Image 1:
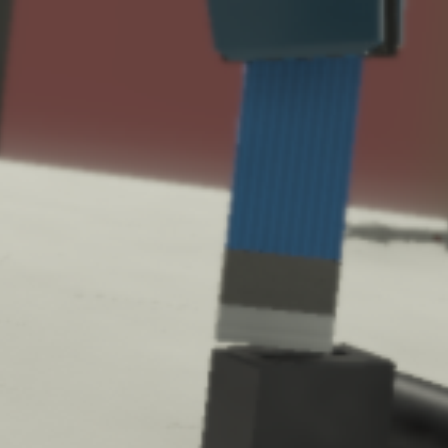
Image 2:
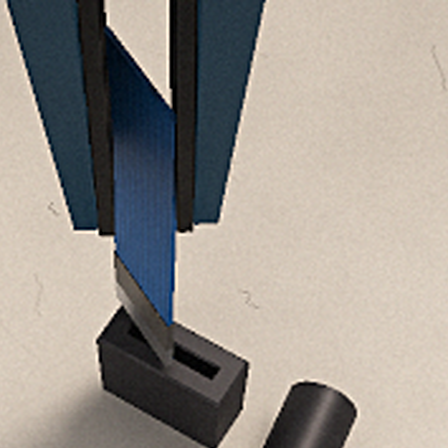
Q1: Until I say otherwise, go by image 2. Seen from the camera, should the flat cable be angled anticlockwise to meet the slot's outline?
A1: Yes
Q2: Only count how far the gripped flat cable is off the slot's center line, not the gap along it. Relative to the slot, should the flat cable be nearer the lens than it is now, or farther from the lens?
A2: Nearer
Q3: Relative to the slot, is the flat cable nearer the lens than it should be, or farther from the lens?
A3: Farther
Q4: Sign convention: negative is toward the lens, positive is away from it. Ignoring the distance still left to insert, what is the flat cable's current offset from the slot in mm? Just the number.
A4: 3
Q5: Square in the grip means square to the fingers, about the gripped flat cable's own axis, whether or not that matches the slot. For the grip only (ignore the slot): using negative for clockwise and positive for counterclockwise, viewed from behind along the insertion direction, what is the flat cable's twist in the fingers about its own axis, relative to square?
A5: 30°
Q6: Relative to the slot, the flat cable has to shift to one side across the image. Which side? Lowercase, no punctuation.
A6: right
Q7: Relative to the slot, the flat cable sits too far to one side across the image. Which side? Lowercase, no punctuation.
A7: left
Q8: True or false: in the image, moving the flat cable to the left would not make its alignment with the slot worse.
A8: False
